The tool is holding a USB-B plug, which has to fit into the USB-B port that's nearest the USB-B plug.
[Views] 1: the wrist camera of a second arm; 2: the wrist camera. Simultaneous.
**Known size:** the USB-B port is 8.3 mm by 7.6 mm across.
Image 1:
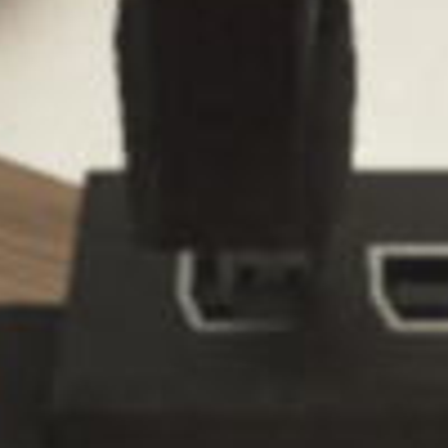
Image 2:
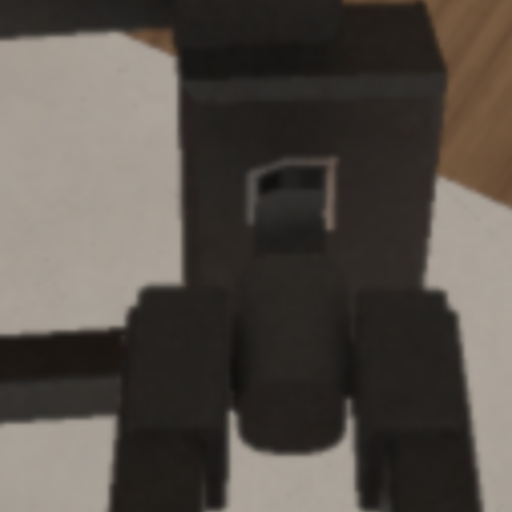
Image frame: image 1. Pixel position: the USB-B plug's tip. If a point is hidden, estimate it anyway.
(271, 285)
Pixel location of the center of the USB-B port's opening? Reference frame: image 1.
(242, 287)
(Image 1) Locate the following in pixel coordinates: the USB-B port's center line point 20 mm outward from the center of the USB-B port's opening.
(234, 87)
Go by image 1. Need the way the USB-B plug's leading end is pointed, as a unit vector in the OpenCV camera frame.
[-0.02, 0.65, 0.76]
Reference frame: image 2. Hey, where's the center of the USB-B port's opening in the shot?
(290, 196)
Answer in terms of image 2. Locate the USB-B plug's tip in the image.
(288, 216)
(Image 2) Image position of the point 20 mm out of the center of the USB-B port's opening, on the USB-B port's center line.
(310, 326)
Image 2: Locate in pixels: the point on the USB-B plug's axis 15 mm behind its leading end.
(290, 313)
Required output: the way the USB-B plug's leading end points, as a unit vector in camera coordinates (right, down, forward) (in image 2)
[0.00, -0.67, 0.74]
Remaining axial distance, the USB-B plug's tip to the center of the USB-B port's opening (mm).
0.5 mm
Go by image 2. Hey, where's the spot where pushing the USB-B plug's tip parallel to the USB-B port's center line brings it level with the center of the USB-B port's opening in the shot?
(288, 213)
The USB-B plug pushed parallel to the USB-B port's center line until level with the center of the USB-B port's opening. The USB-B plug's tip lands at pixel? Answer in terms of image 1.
(271, 289)
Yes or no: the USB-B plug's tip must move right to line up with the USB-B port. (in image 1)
No
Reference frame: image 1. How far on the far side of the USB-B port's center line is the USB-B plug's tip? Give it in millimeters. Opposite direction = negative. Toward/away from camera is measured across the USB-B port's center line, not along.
-0.3
